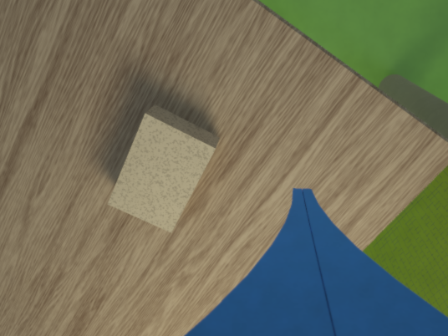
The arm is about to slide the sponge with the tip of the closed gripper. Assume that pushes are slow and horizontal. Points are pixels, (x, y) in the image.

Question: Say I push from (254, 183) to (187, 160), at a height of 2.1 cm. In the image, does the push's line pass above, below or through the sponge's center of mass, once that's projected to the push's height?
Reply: Above it

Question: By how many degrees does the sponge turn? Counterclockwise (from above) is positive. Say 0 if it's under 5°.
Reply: 17
